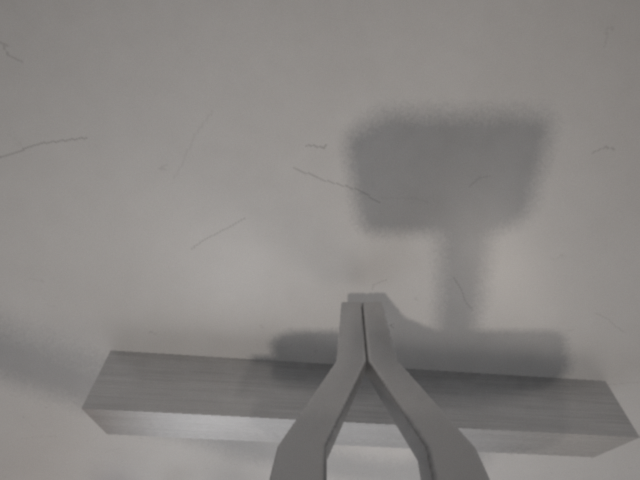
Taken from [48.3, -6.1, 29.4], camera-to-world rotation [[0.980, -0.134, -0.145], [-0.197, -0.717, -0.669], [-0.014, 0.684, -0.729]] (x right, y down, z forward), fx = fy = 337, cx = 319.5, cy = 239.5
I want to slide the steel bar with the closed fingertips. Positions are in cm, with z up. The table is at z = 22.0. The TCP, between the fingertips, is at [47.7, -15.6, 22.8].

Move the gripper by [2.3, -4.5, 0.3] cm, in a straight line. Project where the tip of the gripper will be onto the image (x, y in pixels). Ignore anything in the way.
[431, 375]

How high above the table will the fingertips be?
1.2 cm

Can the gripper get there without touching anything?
Yes
